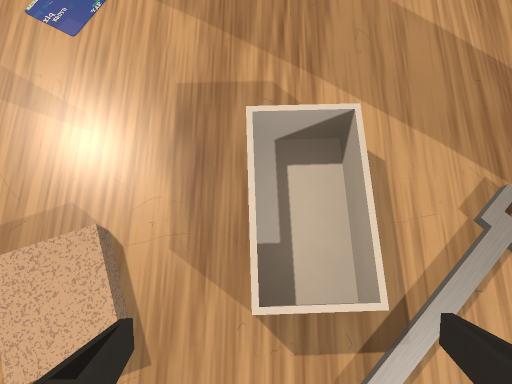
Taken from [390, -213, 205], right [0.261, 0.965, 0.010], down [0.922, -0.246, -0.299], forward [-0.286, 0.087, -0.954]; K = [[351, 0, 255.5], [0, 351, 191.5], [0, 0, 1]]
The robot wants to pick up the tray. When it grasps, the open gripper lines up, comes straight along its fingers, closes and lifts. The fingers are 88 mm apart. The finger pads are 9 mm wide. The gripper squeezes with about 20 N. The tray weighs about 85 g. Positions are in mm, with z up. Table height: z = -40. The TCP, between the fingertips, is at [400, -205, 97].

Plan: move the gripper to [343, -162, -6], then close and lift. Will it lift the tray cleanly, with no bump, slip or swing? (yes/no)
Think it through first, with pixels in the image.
Open fingertips: [241, 205] and [381, 204]
Their height above the table: 34 mm
Way in: clear.
The fingers overlap it by 15 mm from their tips.
Width at the pads: 74 mm
Once gripped, the pads press on it head-on.
Weight: about 85 g
Center of mass: [304, 210]
The pads can hold that.
Answer: yes
